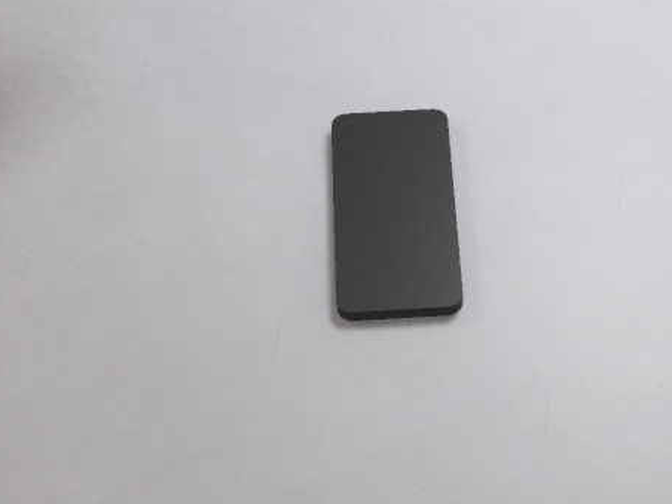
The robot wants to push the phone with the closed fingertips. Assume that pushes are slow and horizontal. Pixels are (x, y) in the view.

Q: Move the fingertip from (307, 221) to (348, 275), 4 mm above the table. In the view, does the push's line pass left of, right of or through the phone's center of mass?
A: Left of it

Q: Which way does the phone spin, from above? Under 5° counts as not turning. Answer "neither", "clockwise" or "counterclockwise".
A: counterclockwise
